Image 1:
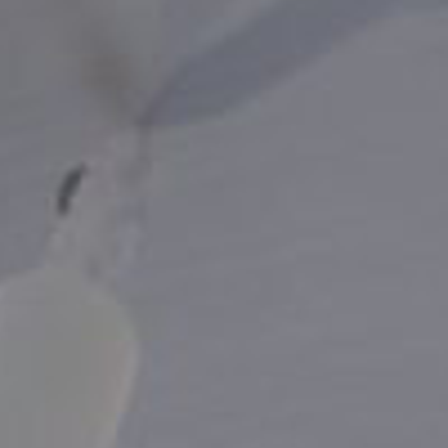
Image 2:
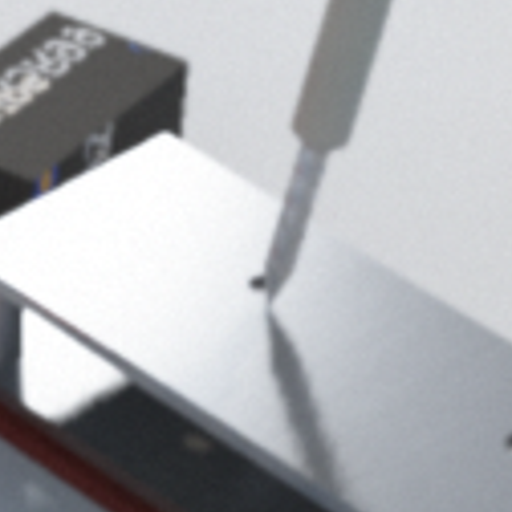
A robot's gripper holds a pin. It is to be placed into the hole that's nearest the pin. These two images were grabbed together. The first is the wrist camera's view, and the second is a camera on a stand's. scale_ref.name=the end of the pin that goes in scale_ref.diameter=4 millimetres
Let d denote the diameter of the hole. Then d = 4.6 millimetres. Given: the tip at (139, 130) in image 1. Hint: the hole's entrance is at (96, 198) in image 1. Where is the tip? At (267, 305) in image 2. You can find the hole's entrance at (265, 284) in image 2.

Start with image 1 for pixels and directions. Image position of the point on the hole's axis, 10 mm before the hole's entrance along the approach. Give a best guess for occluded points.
(107, 282)

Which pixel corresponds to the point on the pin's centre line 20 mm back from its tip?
(80, 281)

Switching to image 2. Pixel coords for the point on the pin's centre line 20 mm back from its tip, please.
(305, 179)

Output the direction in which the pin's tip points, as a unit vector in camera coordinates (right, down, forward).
[-0.22, 0.91, 0.37]

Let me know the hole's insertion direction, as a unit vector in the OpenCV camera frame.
[0.01, 0.91, 0.42]

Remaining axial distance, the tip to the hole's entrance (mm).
0.2 mm

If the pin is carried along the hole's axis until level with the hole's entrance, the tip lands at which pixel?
(267, 306)

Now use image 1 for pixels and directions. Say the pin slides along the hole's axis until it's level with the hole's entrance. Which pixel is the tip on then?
(139, 128)

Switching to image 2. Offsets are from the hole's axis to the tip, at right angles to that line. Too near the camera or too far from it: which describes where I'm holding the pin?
Too near the camera.

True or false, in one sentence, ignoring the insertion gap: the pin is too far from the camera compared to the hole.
False, it is not too far from the camera.

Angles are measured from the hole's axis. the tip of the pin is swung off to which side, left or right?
left

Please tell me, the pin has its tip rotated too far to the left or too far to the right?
Too far to the left.

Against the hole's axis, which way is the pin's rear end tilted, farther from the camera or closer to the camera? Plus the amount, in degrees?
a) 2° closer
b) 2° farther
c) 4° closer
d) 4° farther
d

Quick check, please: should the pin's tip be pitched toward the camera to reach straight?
No
